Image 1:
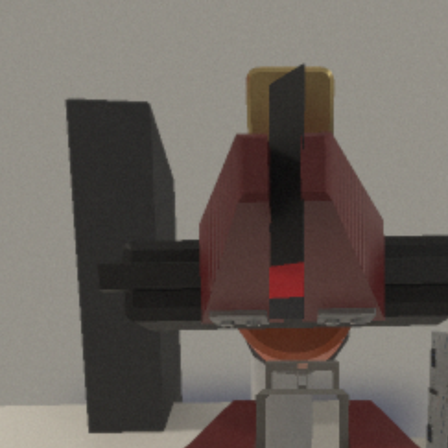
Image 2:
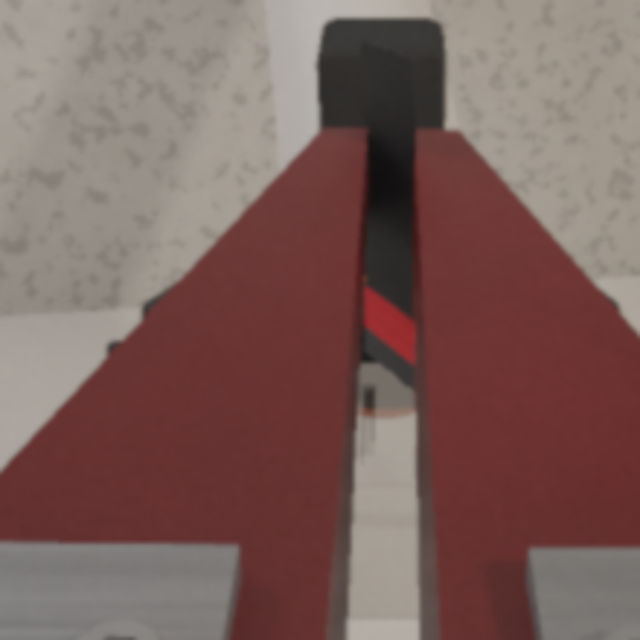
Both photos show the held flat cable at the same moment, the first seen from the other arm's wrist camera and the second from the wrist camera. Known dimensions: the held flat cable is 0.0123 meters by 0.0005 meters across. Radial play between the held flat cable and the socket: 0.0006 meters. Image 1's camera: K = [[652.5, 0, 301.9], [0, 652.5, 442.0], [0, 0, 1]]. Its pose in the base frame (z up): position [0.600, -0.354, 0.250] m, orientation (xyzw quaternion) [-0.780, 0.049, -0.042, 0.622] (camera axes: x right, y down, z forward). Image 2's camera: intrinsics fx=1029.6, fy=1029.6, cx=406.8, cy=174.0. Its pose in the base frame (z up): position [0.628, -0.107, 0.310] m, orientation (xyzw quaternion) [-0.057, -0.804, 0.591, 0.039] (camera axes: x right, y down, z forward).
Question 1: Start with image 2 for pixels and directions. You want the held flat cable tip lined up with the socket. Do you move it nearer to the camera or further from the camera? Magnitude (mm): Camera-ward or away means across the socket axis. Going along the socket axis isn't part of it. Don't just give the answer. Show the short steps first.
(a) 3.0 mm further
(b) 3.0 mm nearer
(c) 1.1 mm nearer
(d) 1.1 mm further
Image 2: tip at (390, 370), socket at (368, 418)
Image 1: tip at (286, 318), socket at (302, 366)
Let g be the gap along the axis, d the offset away from image 2's camera, and s the offset to the right in image 2
s ≈ 3.1 mm
In image 2 it looks 6.0 mm out along the axis: 0.75 g + 0.66 d - 0.01 s = 6.0
In image 1 it looks 8.9 mm out along the axis: 1.0 g + 0.08 d = 8.9
Solving: g = 9.0 mm, d = -1.1 mm
Final answer: d

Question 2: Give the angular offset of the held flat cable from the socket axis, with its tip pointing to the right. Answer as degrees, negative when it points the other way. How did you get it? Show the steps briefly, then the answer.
Tip at (390, 370)
30 mm back along its center line: (388, 154)
If it were straight, that would be at (389, 169)
The difference has a component of 0.2 px to the left
At about 8.34 px/mm, that's 0.2 / 8.34 = 0.0 mm
Its rear end leans asin(0.0 / 30) = 0° that way
Final answer: 0

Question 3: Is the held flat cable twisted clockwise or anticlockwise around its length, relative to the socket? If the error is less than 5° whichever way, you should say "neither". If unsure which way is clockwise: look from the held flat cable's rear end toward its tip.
Anticlockwise

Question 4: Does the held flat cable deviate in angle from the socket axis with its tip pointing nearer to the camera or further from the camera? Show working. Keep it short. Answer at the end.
If it were straight, the held flat cable would be seen about 51° from end-on
It's seen about 60° from end-on
Its rear end leans 60 - 51 = 9° further from the camera, so its tip points nearer to the camera
Final answer: Nearer

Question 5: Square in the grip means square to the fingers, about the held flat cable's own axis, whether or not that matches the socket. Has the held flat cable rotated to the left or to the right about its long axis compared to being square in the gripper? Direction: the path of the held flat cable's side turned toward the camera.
Right
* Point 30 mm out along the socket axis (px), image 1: (302, 206)
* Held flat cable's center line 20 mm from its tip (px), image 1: (286, 209)
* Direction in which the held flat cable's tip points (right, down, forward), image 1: [0.00, 0.98, 0.18]
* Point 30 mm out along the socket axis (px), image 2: (364, 230)
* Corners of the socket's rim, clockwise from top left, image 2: (363, 386), (375, 385), (373, 453), (360, 453)
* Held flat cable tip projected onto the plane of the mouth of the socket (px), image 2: (390, 423)
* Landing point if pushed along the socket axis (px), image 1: (286, 366)
